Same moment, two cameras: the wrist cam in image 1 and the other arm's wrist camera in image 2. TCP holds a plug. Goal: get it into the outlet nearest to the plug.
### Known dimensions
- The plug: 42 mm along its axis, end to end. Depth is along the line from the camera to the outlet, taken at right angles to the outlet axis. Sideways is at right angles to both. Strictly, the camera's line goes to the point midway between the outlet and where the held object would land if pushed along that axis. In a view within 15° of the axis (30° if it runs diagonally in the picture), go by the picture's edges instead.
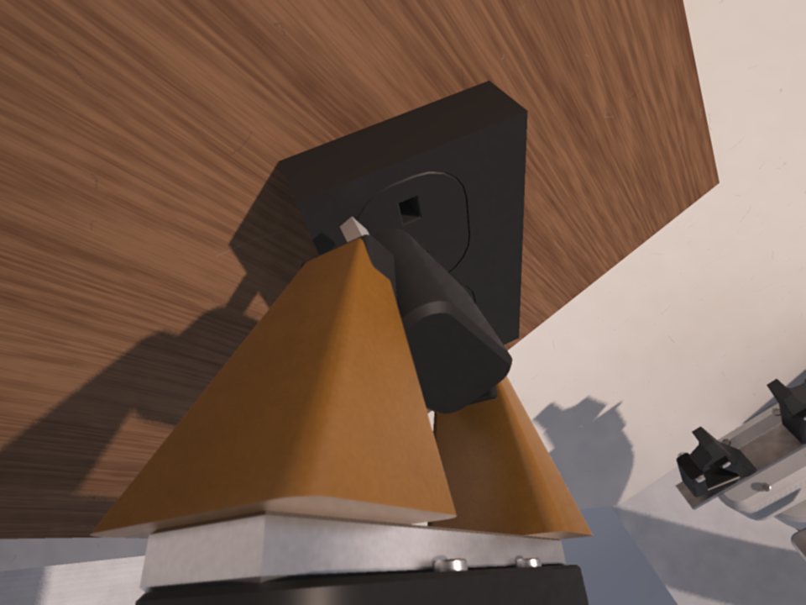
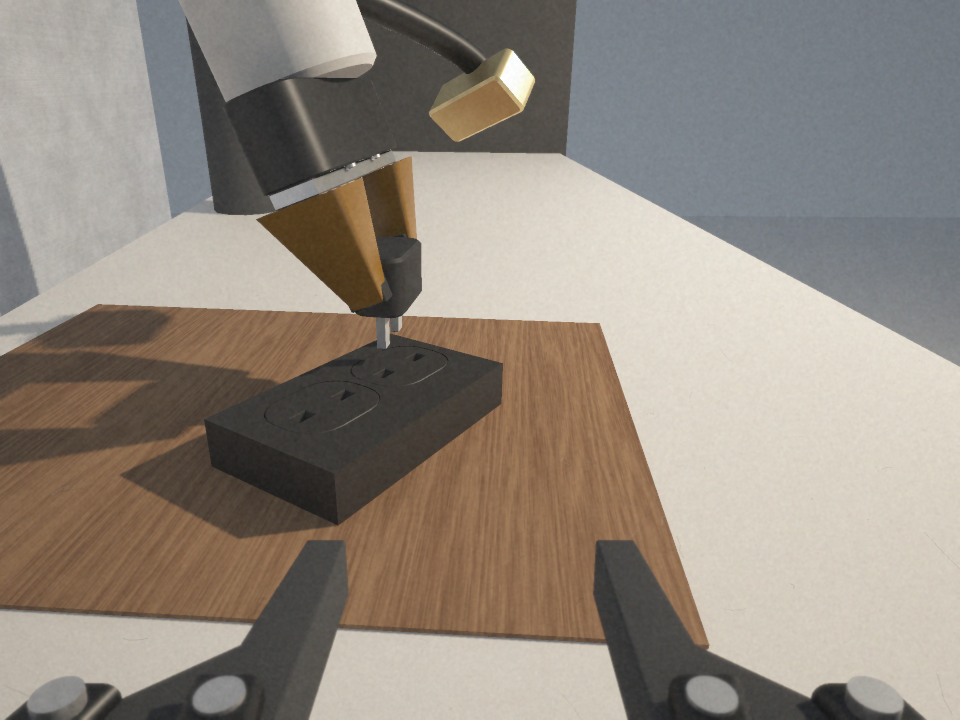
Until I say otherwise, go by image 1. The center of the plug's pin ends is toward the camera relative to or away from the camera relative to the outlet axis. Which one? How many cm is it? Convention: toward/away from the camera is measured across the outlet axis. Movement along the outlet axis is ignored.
1.18 cm toward
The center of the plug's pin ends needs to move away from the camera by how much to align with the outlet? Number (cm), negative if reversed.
1.18
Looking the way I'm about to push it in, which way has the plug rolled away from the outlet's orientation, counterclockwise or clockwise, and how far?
Counterclockwise, 24°.
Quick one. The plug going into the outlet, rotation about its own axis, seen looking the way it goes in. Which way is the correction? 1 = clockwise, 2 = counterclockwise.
1
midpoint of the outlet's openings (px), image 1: (415, 239)
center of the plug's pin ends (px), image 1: (377, 248)
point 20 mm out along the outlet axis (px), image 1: (444, 283)
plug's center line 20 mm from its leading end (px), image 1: (405, 298)
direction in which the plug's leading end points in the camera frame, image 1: [-0.37, -0.68, 0.64]
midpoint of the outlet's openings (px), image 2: (400, 364)
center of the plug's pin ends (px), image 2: (390, 338)
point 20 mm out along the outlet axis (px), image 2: (399, 322)
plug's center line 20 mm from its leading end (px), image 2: (388, 296)
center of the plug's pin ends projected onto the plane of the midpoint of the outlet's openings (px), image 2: (390, 351)
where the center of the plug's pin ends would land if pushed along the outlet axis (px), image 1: (368, 233)
